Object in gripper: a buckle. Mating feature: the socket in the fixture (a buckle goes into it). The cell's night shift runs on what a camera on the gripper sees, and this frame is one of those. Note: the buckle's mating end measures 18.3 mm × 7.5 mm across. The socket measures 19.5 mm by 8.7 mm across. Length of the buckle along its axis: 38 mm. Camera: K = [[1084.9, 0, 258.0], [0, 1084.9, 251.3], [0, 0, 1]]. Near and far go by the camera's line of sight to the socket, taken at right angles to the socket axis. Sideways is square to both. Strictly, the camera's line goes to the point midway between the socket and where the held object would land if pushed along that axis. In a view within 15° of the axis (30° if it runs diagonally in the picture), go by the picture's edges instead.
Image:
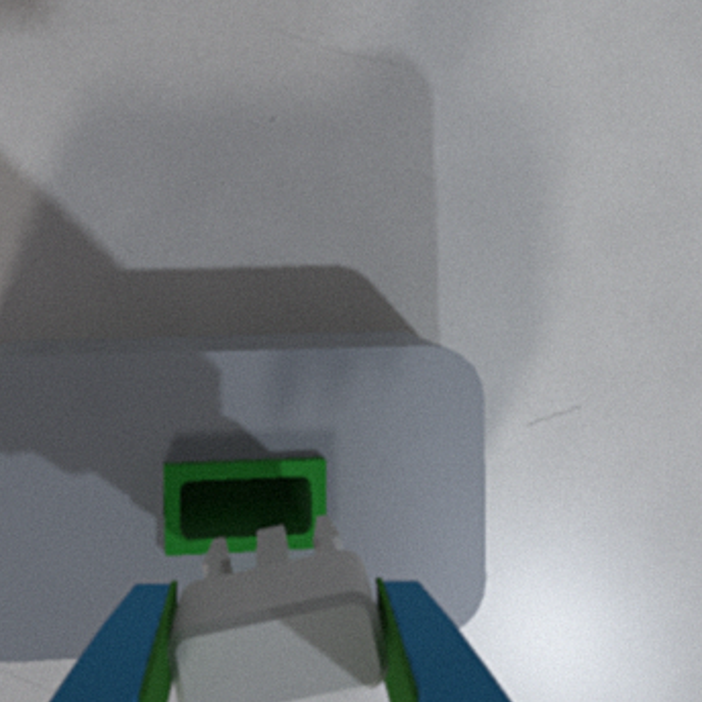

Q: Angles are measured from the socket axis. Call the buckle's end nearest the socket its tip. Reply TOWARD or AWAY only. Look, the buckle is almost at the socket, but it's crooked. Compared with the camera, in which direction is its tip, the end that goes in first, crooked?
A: AWAY
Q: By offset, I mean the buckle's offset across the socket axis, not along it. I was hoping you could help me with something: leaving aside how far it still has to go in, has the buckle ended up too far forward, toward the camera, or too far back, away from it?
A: back
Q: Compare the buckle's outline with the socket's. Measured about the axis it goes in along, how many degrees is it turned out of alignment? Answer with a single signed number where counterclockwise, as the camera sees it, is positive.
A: +12 degrees
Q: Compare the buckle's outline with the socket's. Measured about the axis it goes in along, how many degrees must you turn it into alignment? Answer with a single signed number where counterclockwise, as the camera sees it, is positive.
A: -12 degrees
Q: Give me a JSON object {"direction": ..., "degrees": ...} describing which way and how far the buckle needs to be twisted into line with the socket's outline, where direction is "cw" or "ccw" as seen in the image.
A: {"direction": "cw", "degrees": 12}
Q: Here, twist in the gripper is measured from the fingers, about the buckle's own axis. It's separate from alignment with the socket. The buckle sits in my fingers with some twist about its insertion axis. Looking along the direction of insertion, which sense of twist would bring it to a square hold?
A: Clockwise
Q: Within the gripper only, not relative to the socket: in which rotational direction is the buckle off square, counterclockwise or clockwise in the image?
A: Counterclockwise
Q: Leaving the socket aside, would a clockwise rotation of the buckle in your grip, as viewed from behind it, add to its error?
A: No
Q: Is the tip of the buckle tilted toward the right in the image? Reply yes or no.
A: yes
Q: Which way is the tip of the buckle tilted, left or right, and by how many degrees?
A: Right, 7 degrees
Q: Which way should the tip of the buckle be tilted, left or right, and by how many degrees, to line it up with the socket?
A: Left, 7 degrees
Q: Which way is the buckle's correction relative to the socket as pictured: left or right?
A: Left
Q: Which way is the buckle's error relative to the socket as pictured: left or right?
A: Right
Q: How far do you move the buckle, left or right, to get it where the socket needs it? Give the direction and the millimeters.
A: 1.4 mm left
